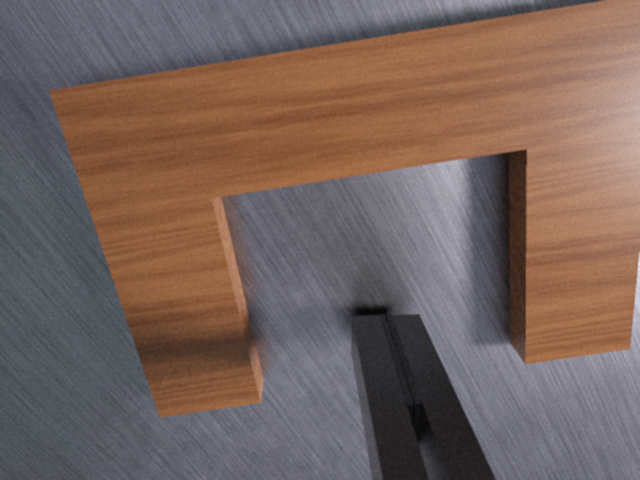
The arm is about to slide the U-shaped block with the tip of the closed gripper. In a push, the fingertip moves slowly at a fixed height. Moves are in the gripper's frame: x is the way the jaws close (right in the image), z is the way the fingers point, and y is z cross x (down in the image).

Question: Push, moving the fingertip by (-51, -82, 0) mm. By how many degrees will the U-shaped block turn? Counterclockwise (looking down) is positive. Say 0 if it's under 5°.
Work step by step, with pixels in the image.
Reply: The push goes from (384, 331) to (158, 2).
In the image, it goes mostly up.
The center of mass is at (368, 195).
The push's line passes left of the center of mass.
Pushing up, left of the center of mass, turns it clockwise.
Answer: -23
